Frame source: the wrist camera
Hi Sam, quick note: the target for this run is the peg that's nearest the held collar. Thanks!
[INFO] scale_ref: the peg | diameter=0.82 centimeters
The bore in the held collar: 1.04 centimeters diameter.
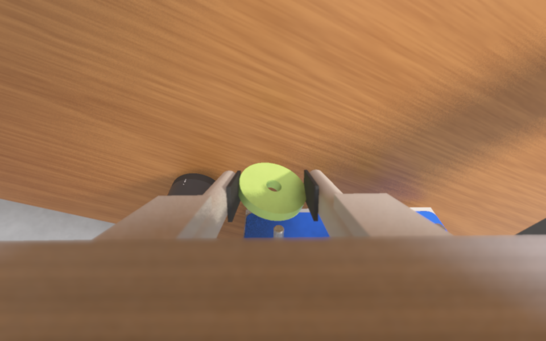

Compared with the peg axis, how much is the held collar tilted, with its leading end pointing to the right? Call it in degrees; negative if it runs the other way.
-15.5
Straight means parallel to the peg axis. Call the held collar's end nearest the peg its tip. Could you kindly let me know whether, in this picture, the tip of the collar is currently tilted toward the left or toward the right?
The tip is tilted toward the left.
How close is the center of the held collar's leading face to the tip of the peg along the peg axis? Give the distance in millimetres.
37.8 mm
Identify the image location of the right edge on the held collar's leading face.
(302, 199)
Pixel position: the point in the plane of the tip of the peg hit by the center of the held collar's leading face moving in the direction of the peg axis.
(271, 227)
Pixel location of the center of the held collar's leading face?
(271, 193)
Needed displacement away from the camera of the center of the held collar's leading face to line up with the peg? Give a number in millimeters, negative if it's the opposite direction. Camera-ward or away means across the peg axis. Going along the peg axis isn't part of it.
-1.2
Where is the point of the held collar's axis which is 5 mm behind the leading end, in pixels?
(273, 188)
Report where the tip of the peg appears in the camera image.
(278, 228)
